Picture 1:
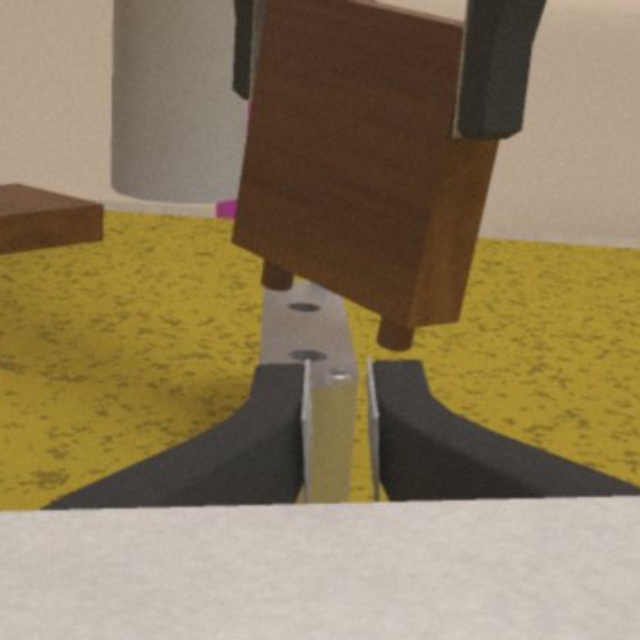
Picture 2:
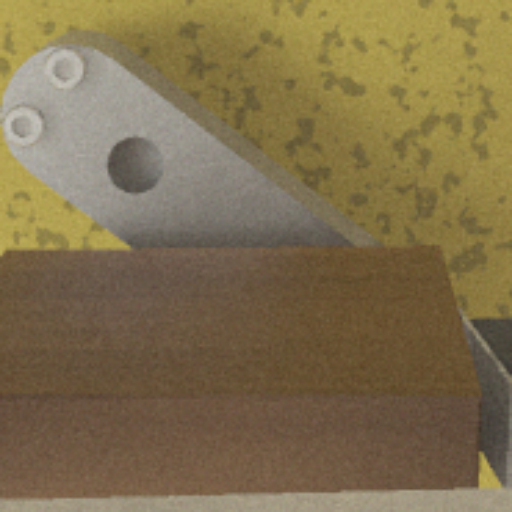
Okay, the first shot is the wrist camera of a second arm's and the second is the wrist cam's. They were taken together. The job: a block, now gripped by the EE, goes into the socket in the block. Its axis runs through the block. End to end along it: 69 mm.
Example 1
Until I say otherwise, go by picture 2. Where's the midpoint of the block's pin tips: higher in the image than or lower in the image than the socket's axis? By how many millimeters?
Lower, 4.7 mm
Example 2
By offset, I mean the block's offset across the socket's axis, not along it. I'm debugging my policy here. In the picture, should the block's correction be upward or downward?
Upward
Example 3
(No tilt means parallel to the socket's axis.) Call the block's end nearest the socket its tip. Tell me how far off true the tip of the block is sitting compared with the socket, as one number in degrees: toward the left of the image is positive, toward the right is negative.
-6°
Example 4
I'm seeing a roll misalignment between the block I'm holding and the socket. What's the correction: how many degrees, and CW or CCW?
39° CW
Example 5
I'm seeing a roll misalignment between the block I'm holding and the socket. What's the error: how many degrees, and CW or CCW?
39° CCW
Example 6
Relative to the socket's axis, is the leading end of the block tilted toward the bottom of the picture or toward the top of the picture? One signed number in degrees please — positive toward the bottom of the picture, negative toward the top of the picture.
-3
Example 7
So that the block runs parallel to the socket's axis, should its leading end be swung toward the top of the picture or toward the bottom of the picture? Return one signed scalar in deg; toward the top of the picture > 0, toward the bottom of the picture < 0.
-3
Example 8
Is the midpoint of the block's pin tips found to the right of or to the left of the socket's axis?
Left
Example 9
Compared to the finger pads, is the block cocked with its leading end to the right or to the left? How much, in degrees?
Right, 6 deg
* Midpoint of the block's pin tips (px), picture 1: (331, 315)
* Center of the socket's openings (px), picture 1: (306, 329)
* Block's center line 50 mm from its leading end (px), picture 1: (371, 98)
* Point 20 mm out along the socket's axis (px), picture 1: (311, 245)
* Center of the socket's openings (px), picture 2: (245, 248)
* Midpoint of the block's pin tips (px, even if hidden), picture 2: (223, 284)
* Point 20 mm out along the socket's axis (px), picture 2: (252, 278)
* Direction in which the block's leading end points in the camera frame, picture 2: [0.14, -0.35, 0.93]
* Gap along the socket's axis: 3.8 mm
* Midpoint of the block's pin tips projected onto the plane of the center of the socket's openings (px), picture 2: (222, 278)
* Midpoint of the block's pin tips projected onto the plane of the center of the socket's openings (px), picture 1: (330, 330)
